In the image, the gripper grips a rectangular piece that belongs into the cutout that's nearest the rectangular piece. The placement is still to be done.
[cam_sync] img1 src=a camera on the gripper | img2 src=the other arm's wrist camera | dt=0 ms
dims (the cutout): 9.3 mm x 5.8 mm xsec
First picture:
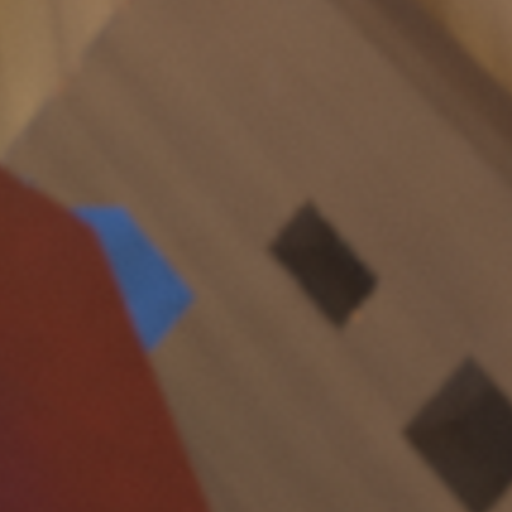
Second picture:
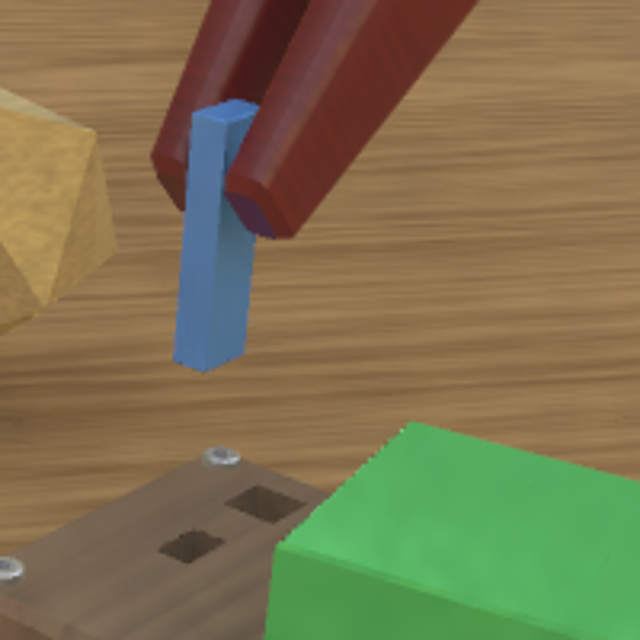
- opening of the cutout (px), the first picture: [322, 265]
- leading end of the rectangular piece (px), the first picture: [139, 277]
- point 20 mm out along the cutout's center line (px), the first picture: [196, 272]
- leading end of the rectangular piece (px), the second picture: [208, 359]
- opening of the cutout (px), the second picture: [191, 545]
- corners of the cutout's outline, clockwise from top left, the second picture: [154, 549], [194, 527], [227, 541], [187, 563]
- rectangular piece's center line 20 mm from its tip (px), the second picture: [221, 214]
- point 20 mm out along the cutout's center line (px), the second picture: [203, 415]
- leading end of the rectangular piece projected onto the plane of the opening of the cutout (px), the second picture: [191, 545]
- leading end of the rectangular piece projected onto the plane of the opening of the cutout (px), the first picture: [323, 265]

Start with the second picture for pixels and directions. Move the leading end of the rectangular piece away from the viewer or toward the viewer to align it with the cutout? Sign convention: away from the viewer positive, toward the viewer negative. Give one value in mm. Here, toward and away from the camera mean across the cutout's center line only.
-0.1
